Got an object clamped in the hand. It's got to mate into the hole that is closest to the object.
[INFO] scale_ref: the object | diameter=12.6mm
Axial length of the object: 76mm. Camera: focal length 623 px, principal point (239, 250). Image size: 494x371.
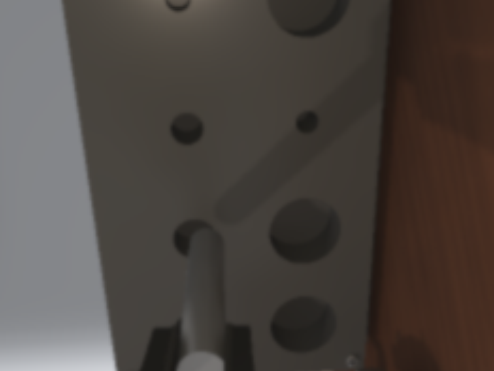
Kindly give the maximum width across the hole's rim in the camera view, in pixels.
43 px
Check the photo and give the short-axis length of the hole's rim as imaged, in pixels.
39 px
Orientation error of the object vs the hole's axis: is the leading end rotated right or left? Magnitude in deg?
right, 3°
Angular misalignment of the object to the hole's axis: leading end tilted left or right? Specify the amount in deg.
right, 3°
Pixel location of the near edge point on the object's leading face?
(205, 228)
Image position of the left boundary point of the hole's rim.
(173, 240)
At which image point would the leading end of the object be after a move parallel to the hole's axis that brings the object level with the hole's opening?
(205, 231)
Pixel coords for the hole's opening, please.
(194, 239)
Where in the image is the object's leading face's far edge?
(208, 259)
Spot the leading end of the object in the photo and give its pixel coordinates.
(207, 244)
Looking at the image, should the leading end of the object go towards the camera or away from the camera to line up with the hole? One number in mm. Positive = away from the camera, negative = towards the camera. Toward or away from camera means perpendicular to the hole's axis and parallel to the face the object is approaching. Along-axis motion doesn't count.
+2.8
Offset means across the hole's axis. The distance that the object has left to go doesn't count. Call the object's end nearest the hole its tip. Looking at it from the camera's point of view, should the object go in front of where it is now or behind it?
behind
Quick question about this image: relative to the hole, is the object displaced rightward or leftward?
It's displaced rightward.
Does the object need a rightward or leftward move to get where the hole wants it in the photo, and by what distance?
Leftward, 4.4 mm
